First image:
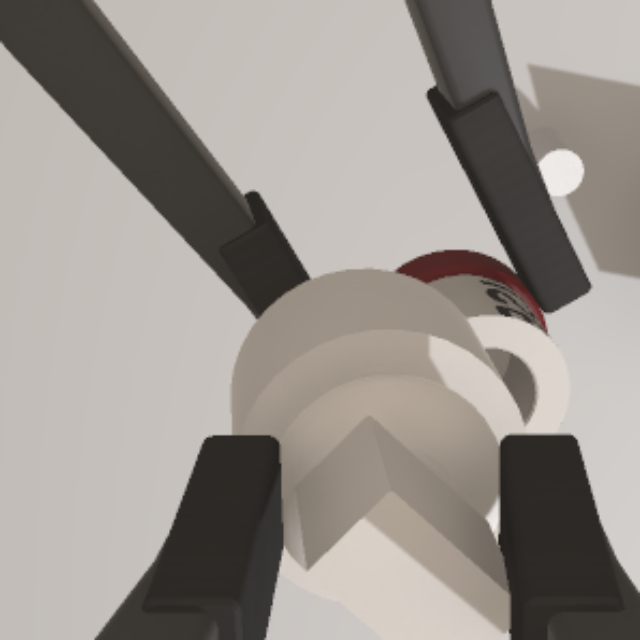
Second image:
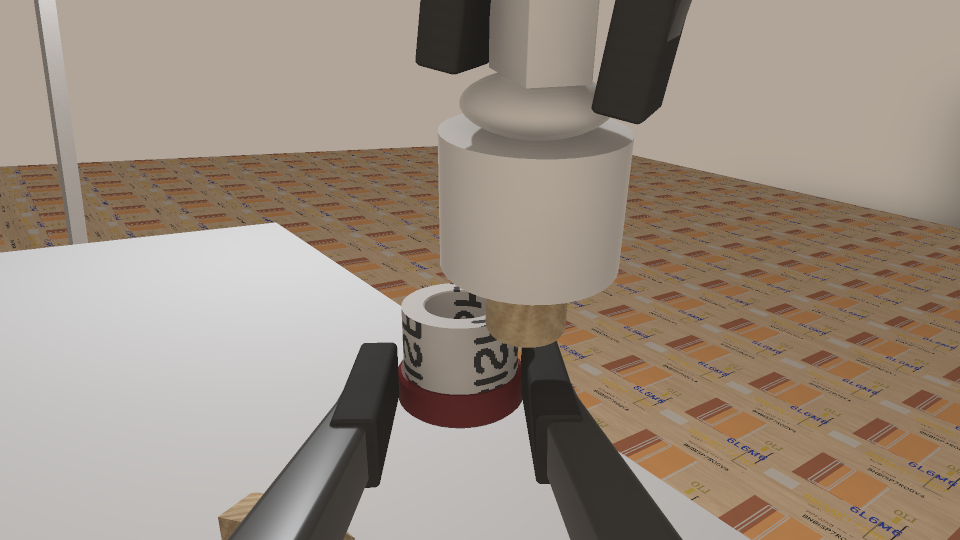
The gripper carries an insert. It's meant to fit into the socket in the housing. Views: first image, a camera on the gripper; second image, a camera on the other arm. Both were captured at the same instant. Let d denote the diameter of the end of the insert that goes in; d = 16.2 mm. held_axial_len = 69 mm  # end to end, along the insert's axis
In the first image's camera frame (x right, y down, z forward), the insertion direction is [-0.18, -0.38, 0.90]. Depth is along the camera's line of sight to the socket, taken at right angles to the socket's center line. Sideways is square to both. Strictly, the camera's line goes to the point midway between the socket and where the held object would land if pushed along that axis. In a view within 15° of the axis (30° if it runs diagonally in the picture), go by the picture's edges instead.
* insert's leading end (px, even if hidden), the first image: [350, 357]
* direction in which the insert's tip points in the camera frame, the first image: [-0.12, -0.29, 0.95]
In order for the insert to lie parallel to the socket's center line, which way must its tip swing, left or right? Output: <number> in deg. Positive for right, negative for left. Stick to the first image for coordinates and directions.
-1
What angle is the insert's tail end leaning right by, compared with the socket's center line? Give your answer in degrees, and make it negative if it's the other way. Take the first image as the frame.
-1
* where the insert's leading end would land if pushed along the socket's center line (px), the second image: [525, 337]
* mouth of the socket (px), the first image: [482, 399]
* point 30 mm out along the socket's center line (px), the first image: [538, 502]
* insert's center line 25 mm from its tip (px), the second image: [530, 212]
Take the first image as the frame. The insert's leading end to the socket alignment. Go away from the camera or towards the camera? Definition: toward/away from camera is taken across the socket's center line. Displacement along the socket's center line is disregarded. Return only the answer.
away
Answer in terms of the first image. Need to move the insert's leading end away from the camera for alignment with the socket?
yes
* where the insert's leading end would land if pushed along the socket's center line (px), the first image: [347, 350]
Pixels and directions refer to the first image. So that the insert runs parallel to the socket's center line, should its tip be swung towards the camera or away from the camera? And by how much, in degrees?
7° towards
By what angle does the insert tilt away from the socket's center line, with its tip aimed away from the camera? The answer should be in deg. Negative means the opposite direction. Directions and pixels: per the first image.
+7
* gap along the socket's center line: 2 mm
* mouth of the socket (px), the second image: [460, 303]
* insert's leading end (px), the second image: [525, 326]
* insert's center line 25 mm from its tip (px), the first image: [369, 422]
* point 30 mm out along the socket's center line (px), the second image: [459, 174]
